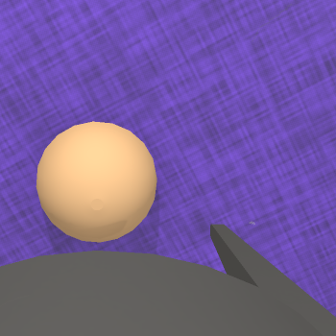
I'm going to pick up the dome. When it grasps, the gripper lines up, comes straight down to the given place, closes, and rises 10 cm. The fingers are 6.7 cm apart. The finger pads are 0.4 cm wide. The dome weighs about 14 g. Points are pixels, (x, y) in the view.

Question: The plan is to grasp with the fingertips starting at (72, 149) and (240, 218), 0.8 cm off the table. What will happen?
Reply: A finger hits the dome on the way in.
